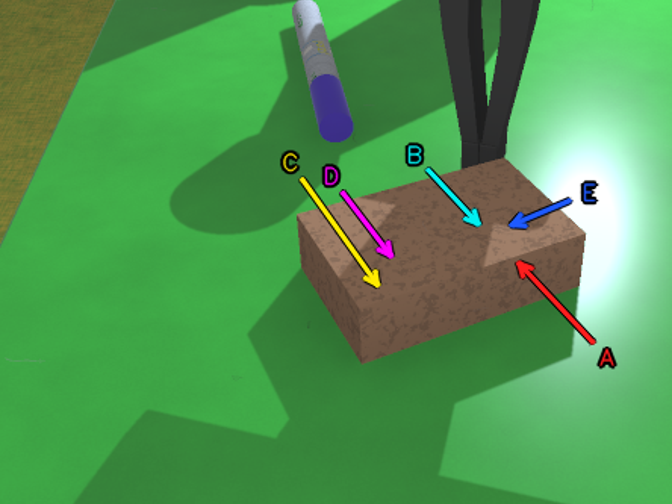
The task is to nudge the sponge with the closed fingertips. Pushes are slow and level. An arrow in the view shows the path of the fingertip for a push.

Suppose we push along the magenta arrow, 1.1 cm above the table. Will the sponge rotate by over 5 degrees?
Yes

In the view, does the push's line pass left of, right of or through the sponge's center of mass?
Left of it

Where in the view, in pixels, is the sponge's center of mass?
(440, 250)

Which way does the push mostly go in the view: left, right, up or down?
down

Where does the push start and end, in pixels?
From (342, 192) to (390, 255)
